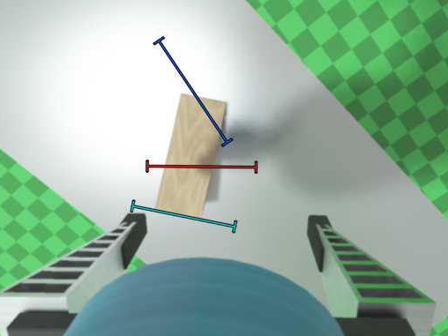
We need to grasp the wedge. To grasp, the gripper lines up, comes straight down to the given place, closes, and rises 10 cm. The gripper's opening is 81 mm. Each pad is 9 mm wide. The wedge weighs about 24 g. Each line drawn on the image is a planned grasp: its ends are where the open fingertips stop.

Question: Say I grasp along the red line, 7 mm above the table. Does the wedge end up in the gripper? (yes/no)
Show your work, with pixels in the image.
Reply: Open fingertips: (147, 166) and (256, 167)
Way in: clear.
The fingers overlap it by 13 mm from their tips.
Width at the pads: 34 mm
Once gripped, the pads press on it about 10° from head-on.
Weight: about 24 g
Center of mass: (189, 168), 1 mm horizontally from the middle of where it's gripped
The pads can hold that.
Answer: yes
